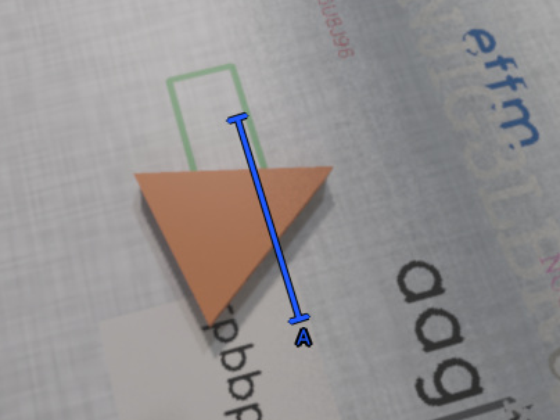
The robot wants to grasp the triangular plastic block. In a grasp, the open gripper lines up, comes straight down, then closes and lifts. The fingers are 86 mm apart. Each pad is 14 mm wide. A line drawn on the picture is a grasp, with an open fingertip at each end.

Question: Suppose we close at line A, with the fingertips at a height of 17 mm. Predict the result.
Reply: A finger catches its edge, and pushes it aside.
